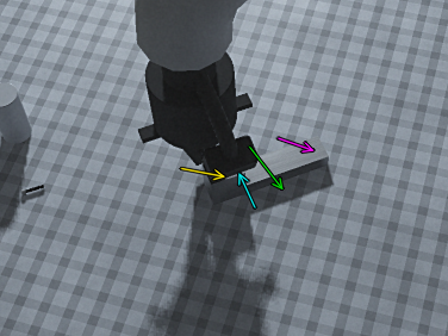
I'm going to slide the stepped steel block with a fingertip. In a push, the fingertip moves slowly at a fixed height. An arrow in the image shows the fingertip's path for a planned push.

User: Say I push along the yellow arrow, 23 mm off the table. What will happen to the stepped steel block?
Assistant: It slides, and turns counterclockwise by about 10° (seen from above).
